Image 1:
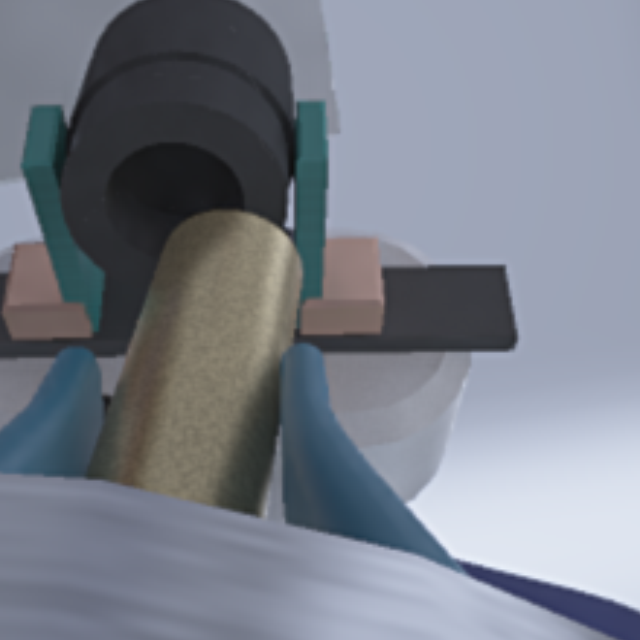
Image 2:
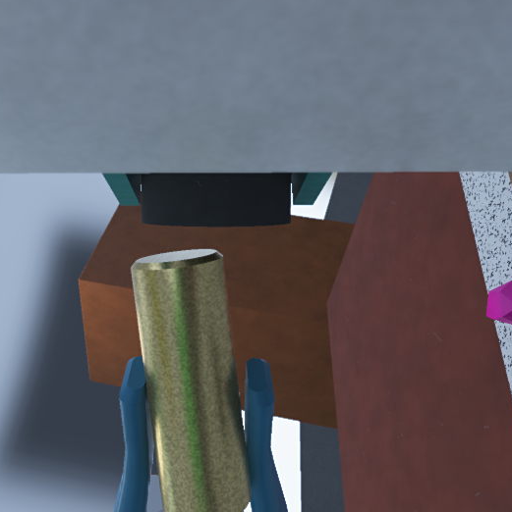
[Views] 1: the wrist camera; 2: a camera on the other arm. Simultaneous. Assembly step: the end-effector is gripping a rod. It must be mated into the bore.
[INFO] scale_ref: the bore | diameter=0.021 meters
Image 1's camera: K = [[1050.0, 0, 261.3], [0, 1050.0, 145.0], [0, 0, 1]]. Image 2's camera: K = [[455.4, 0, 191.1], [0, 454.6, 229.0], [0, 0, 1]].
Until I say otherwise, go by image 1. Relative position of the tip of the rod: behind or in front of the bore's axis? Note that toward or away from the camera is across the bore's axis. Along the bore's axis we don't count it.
behind
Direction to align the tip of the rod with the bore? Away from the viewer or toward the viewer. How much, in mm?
5.1 mm toward
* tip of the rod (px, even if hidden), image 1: [233, 264]
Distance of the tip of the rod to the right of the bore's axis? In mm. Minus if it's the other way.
9.4
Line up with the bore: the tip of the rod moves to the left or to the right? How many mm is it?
9.4 mm left
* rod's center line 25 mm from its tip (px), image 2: [190, 365]
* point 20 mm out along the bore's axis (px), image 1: [163, 284]
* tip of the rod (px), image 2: [176, 255]
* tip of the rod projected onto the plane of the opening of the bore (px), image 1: [234, 236]
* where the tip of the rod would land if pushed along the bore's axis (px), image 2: [176, 223]
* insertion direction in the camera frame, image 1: [0.00, -0.49, 0.87]
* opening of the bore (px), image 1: [174, 203]
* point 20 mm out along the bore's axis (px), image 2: [215, 306]
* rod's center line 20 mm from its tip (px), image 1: [210, 355]
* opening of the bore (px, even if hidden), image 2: [215, 221]
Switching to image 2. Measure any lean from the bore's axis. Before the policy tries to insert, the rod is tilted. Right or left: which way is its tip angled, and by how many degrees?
Left, 7 degrees
